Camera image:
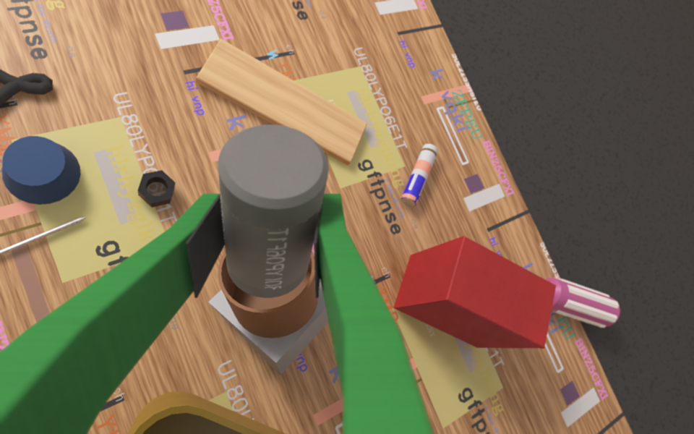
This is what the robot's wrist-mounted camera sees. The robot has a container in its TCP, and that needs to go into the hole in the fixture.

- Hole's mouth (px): [266, 267]
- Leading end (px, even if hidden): [268, 262]
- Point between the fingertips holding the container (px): [273, 217]
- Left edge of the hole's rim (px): [222, 280]
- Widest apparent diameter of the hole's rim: 92 px
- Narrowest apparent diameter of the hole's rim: 78 px
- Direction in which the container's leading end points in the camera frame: [-0.17, 0.56, 0.81]
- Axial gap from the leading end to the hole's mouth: 25.7 mm
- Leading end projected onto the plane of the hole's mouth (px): [276, 290]
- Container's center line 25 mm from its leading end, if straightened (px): [258, 229]
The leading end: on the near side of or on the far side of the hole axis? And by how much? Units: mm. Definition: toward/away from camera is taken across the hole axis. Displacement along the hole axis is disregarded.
13.0 mm to the near side
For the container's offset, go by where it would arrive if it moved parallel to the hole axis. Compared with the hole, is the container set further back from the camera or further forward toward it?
Further forward
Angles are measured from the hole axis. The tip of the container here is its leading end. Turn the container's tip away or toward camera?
toward
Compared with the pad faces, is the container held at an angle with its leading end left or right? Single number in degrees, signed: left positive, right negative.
+10
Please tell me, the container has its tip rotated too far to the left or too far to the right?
Too far to the left.
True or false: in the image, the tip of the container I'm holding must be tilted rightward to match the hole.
True
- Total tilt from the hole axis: 10°
